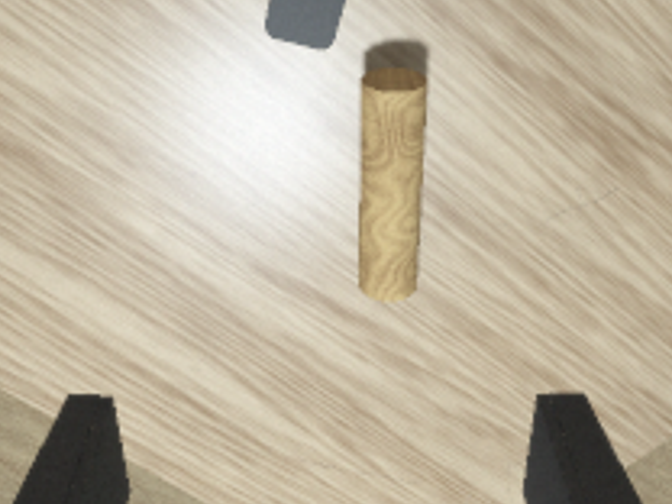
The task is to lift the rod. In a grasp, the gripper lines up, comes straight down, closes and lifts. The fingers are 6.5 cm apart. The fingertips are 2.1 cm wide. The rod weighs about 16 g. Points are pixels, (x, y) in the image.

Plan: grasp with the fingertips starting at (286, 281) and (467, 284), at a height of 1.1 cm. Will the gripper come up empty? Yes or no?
No
